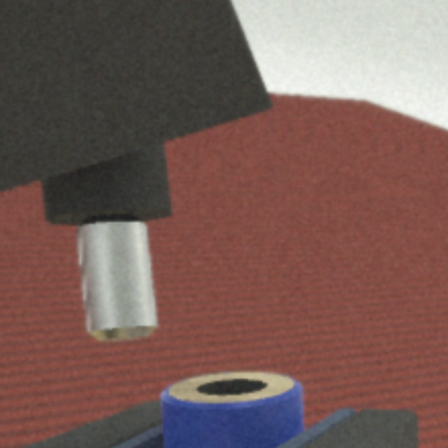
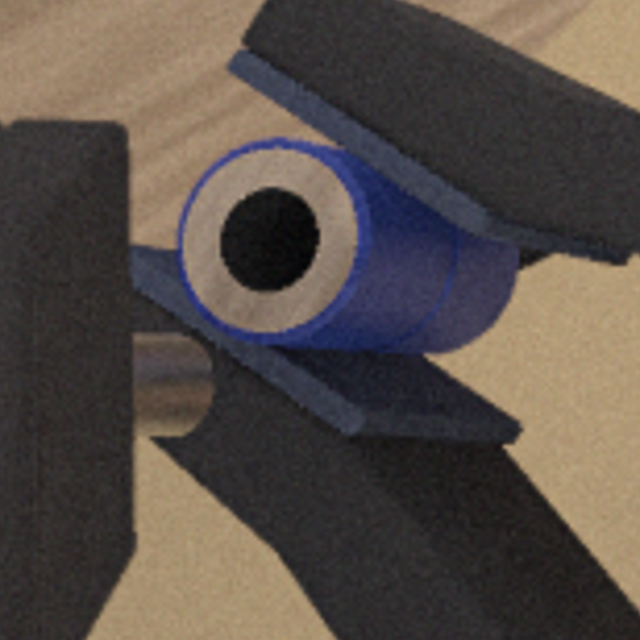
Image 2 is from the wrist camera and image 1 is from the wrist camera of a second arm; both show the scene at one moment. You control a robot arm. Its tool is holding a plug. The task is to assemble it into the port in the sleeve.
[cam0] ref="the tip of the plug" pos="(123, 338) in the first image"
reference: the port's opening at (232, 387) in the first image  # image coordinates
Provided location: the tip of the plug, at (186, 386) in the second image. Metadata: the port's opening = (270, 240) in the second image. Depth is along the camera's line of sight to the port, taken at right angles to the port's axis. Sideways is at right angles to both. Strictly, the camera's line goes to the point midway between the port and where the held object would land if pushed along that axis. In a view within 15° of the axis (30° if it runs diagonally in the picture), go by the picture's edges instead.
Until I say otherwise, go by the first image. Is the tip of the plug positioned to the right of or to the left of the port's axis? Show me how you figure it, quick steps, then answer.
Tip at (123, 338), port at (232, 387)
Gap along the axis ≈ 4.9 mm
Pushed straight in, it lands at (127, 391)
Its miss has a component of 104.5 px to the left
Scale that way ≈ 12.36 px/mm
Offset = 104.5 / 12.36 = 8.5 mm
=> left
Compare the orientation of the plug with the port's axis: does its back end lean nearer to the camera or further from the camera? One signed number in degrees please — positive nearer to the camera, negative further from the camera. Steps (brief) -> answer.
If it were straight, the plug would be seen about 77° from end-on
It's seen about 94° from end-on
Its back end leans 94 - 77 = 17° further from the camera, so its tip points nearer to the camera
=> -17
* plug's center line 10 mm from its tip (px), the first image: (111, 228)
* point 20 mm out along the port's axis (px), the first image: (219, 171)
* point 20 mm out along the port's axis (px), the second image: (91, 214)
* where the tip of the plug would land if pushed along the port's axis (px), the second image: (228, 387)
